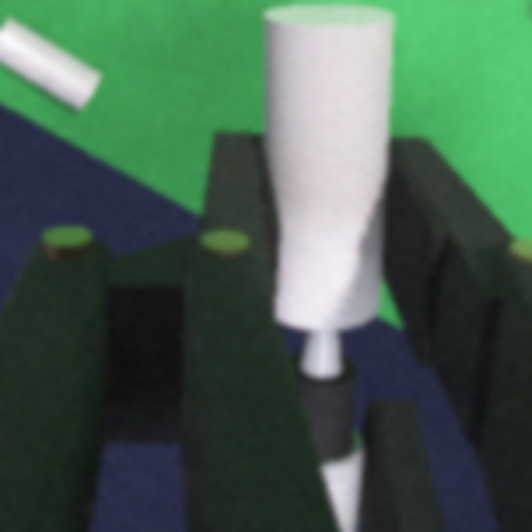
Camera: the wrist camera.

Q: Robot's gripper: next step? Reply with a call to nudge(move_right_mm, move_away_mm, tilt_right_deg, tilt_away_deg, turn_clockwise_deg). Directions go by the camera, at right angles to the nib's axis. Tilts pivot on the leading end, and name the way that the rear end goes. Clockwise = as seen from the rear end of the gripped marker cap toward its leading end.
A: nudge(0.7, 1.1, 3, 0, 0)

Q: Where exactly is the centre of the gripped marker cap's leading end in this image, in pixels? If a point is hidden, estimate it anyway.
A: [321, 303]

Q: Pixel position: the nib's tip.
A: [325, 317]

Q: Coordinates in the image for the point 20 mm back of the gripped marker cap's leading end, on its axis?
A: [324, 171]

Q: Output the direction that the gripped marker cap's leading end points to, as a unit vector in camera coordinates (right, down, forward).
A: [0.00, 0.95, 0.32]

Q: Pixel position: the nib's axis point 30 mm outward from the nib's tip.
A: [341, 119]

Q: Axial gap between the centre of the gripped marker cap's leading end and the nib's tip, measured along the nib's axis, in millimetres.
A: 3 mm

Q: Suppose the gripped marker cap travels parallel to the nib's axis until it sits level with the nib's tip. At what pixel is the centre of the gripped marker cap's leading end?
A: [319, 320]

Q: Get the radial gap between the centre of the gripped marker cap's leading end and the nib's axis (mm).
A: 1
